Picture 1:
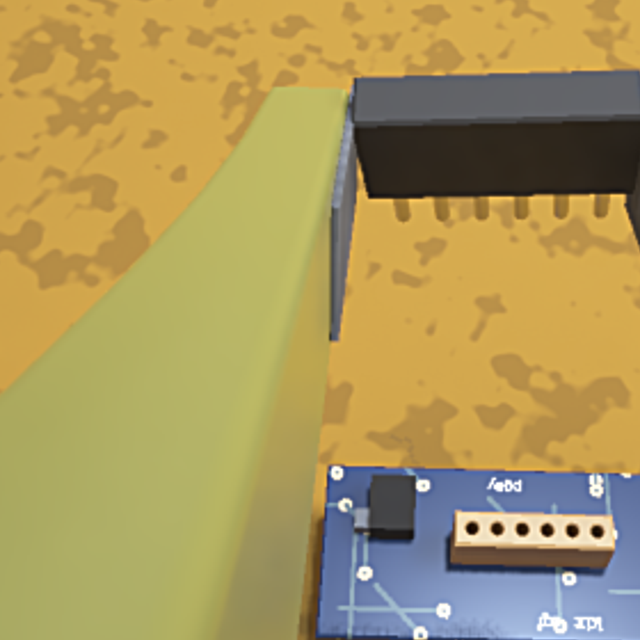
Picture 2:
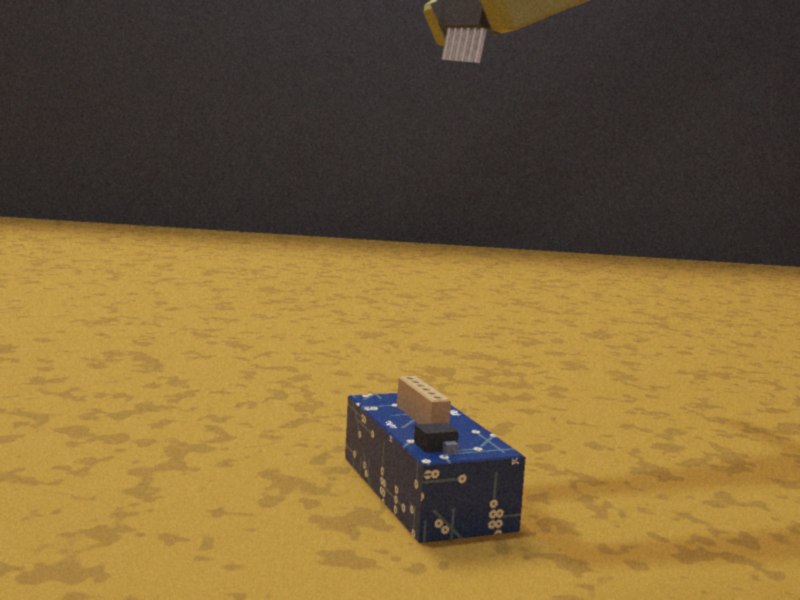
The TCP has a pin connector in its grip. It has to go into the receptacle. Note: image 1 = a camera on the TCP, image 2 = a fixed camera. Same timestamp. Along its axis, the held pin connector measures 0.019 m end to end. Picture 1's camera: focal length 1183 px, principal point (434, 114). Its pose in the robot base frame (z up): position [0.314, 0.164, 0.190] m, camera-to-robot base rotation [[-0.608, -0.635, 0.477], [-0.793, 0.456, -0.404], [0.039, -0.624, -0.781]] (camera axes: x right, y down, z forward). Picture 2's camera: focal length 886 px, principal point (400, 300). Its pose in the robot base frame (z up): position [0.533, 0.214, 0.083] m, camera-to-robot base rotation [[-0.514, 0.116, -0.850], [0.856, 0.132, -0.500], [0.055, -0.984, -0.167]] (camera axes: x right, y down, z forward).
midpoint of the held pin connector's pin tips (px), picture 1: (501, 213)
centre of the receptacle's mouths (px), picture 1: (534, 529)
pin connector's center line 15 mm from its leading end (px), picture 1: (497, 124)
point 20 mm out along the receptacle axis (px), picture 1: (551, 474)
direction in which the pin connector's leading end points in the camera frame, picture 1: [0.07, 0.54, 0.84]
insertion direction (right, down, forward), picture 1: [-0.04, 0.62, 0.78]
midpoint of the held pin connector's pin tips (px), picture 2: (459, 61)
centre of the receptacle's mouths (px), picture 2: (423, 387)
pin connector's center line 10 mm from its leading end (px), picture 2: (469, 14)
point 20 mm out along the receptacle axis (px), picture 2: (428, 307)
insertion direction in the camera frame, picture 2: [-0.05, 0.98, 0.17]
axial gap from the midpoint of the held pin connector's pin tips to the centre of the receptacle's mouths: 76.9 mm
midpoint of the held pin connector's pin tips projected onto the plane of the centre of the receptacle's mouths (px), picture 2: (438, 400)
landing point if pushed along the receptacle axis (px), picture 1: (455, 521)

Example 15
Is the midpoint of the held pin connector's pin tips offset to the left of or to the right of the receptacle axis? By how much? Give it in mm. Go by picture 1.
left, 10.9 mm

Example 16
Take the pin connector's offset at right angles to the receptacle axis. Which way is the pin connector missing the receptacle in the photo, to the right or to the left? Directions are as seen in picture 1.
It's missing it to the left.

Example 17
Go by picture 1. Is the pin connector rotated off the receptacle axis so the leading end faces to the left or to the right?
right

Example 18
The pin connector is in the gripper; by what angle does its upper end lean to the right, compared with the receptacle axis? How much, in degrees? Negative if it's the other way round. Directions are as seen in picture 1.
-4

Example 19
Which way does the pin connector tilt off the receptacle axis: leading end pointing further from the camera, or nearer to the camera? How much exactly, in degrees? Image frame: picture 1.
further, 7°

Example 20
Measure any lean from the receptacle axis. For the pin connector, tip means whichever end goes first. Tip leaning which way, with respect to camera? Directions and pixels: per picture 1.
Away from the camera.

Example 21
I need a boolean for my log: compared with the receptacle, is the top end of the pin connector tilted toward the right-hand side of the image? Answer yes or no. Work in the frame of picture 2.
yes
